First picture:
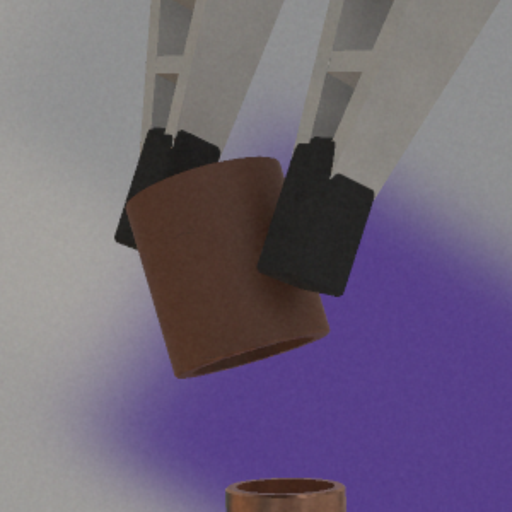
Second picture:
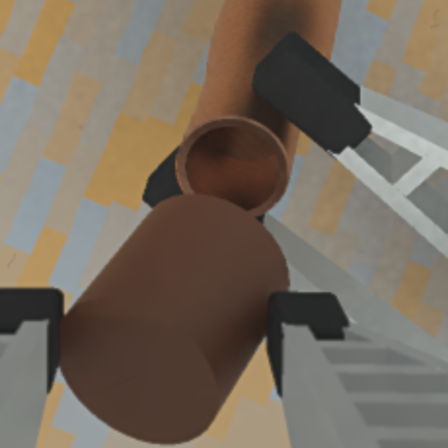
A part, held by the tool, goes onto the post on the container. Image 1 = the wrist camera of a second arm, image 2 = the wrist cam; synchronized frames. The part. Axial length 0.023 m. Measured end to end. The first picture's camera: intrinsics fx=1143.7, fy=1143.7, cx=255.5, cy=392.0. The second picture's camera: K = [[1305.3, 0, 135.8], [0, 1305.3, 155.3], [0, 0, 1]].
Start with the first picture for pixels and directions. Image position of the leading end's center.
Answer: (253, 355)

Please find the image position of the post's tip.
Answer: (285, 485)

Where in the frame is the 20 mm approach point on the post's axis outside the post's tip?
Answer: (282, 336)

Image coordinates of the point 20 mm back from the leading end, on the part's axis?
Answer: (210, 210)

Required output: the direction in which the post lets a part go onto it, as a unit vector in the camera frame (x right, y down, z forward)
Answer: [0.02, 1.00, 0.07]

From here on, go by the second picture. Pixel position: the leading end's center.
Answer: (213, 262)

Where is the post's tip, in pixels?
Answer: (232, 170)

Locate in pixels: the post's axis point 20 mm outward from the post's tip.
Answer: (211, 236)

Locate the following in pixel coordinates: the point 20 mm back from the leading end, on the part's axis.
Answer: (146, 356)

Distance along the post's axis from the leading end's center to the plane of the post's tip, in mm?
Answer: 17.7 mm

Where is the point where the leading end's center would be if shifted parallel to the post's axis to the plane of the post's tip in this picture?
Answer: (231, 202)

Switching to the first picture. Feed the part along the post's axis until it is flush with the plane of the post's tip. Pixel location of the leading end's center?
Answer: (255, 490)

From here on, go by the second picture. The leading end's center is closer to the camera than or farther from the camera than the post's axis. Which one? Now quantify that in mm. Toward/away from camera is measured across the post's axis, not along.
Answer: farther, 4.9 mm

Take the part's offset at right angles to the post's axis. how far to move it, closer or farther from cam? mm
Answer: closer, 4.9 mm

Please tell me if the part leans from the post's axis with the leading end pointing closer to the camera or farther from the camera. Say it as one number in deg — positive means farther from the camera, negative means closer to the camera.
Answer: -11

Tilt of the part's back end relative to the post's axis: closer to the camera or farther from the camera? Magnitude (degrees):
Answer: farther, 11°

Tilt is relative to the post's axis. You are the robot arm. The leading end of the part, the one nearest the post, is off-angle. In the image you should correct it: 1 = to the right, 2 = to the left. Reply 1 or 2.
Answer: 2

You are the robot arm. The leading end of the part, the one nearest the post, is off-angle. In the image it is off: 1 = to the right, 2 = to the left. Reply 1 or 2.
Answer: 1

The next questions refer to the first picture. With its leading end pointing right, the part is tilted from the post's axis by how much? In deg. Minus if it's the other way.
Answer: 15

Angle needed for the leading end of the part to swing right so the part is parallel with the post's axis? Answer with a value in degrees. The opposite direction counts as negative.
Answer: -15
